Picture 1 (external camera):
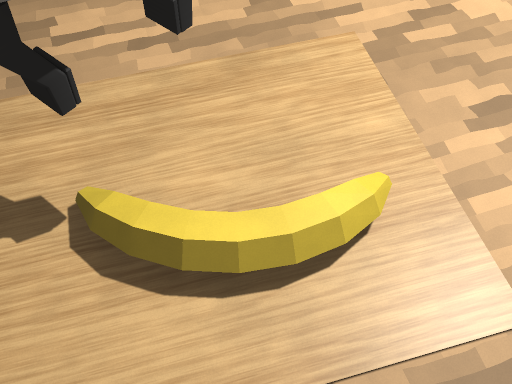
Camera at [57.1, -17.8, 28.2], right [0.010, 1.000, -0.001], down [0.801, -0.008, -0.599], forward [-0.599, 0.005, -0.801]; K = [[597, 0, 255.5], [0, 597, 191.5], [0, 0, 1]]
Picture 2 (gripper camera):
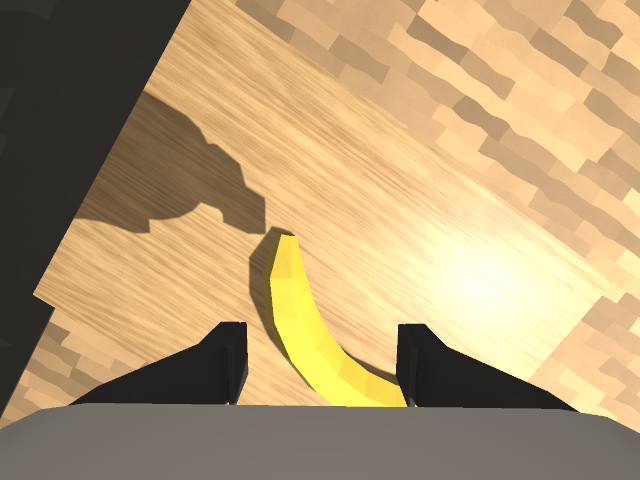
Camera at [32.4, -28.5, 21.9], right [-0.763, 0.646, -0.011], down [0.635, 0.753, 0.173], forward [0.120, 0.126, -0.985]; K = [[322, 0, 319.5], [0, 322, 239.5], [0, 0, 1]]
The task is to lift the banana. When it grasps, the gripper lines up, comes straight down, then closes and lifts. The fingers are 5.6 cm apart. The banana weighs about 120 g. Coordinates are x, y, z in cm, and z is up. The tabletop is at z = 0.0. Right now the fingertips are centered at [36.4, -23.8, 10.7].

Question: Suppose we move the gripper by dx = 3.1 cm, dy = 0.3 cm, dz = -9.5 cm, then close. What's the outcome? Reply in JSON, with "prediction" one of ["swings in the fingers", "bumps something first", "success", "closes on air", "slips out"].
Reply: {"prediction": "success"}

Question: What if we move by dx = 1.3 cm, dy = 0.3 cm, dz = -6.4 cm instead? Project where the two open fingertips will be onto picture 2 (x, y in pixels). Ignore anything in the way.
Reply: [260, 308] and [357, 309]

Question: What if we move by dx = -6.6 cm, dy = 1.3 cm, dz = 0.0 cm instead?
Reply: [407, 264] and [565, 266]

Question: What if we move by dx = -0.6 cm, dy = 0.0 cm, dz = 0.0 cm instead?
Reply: [259, 338] and [408, 340]

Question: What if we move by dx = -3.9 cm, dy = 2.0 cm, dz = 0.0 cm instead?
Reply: [361, 324] and [513, 326]
